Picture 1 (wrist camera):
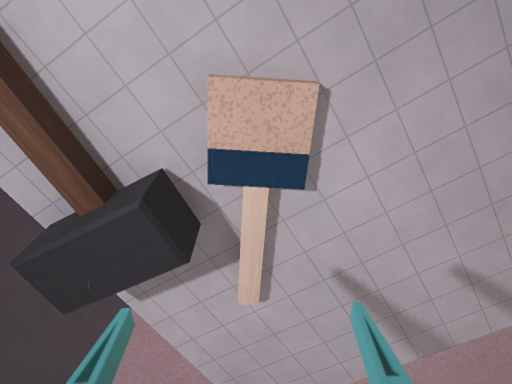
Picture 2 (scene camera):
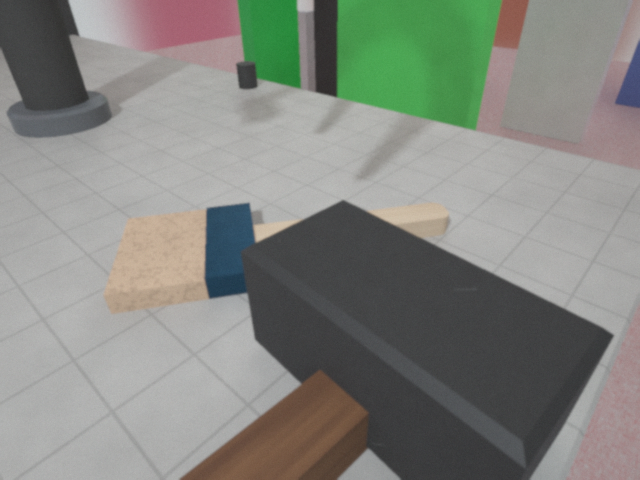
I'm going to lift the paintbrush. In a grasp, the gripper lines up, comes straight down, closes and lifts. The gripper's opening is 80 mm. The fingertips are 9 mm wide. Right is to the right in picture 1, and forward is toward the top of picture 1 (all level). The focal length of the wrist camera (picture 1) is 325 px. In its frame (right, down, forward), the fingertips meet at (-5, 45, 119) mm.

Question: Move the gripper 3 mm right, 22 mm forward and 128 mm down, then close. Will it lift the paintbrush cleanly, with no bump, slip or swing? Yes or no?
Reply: Yes

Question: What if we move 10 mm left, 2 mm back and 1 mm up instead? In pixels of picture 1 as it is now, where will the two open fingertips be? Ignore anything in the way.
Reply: (104, 322) and (321, 316)

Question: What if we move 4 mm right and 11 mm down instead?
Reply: (153, 295) and (355, 289)
